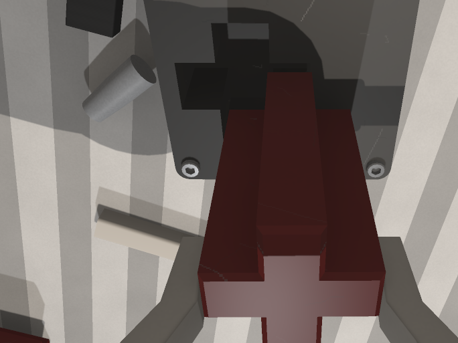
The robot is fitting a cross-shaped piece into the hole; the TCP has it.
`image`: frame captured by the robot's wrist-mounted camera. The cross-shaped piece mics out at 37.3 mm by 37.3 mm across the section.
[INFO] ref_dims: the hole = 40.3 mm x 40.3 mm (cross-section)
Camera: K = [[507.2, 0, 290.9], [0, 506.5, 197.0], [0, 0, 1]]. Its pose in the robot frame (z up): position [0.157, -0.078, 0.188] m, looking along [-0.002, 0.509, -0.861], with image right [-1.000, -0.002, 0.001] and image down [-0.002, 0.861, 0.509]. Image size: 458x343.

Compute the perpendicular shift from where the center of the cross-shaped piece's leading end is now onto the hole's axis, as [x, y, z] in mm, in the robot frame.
[14.1, -12.1, 2.4]
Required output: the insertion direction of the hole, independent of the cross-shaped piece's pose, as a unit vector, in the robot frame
[0.00, -0.19, -0.98]
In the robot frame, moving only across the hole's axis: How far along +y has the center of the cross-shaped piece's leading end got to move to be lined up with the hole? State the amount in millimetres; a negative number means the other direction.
-12.1
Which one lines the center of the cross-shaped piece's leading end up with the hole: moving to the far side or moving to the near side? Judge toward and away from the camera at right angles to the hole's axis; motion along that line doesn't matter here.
near side
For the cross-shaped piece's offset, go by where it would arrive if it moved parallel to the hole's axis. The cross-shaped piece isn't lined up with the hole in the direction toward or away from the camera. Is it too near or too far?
Too far
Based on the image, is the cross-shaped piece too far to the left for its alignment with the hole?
No
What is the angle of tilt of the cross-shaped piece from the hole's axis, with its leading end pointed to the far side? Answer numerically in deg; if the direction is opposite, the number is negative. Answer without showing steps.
5.0
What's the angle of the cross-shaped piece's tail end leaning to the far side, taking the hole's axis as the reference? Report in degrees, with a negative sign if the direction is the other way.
-5.0
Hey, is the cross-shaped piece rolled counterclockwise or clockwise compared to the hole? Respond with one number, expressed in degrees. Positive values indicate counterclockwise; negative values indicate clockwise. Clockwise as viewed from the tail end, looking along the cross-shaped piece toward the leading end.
0.1
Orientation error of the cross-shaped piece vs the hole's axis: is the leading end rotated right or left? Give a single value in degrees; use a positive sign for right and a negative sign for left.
0.0
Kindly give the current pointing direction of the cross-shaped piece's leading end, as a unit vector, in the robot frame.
[0.01, -0.11, -0.99]
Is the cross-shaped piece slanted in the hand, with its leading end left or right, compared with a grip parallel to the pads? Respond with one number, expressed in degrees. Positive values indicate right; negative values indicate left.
-0.5
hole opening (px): x=244, y=87
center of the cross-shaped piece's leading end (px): x=289, y=126
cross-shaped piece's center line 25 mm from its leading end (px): x=290, y=169
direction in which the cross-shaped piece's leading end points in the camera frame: [-0.01, -0.60, 0.80]
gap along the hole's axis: 2.9 mm
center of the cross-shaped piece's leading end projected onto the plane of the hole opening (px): x=289, y=121
